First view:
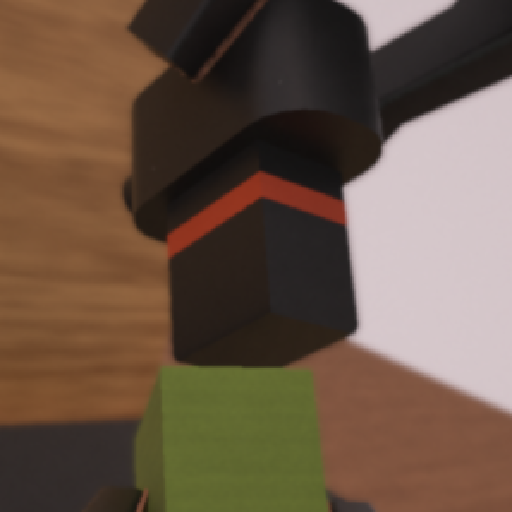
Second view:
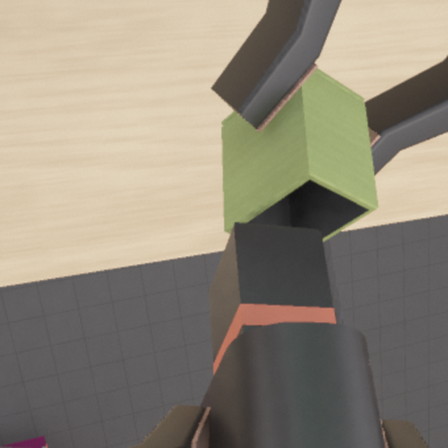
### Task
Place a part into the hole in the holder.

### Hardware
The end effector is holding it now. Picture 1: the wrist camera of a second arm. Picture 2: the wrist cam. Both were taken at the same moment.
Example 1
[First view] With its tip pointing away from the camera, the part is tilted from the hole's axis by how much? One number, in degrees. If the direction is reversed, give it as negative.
4
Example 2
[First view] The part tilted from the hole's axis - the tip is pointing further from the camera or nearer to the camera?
Further
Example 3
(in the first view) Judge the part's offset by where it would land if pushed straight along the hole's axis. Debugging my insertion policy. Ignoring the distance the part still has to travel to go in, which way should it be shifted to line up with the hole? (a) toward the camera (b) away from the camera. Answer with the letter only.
a
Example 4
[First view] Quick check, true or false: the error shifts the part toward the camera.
False
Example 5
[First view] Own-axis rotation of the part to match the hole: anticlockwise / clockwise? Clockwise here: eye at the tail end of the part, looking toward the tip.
Clockwise
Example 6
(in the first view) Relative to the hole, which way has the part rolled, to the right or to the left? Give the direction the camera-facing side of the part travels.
Right
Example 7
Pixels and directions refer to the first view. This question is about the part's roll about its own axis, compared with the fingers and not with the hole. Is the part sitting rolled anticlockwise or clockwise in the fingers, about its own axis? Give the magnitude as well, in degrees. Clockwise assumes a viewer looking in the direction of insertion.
Clockwise, 15 degrees
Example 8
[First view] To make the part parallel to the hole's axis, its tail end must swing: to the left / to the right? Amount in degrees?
Left, 1 degree
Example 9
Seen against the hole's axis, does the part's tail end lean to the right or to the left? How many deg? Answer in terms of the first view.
Right, 1 degree
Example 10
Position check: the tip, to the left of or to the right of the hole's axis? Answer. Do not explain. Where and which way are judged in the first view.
Right
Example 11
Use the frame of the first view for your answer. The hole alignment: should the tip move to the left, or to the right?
Left
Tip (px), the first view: [264, 348]
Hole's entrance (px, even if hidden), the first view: [217, 405]
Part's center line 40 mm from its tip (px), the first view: [247, 121]
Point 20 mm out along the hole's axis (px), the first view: [209, 279]
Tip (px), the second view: [262, 258]
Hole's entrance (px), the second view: [300, 221]
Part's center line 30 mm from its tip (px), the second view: [277, 398]
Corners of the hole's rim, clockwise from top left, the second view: [232, 232], [309, 179], [370, 209], [293, 257]
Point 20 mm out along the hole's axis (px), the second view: [307, 306]
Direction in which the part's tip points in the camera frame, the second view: [-0.14, -0.86, 0.49]
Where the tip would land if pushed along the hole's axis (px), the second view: [259, 214]
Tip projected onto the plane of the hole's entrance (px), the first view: [270, 414]
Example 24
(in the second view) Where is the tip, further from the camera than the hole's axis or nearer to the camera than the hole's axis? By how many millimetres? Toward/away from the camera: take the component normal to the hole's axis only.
Nearer, 3.3 mm
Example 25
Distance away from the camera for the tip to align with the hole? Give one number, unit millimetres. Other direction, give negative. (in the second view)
3.3
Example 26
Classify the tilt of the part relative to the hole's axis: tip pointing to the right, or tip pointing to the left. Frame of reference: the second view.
Left
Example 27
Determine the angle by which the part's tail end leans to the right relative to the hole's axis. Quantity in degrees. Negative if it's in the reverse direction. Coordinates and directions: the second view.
3
